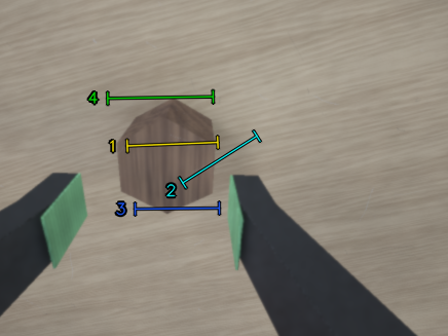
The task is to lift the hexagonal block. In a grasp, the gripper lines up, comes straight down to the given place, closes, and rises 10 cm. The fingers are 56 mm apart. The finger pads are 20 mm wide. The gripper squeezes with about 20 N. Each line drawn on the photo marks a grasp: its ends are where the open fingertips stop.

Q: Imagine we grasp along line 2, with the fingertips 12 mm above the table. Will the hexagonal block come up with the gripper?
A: No
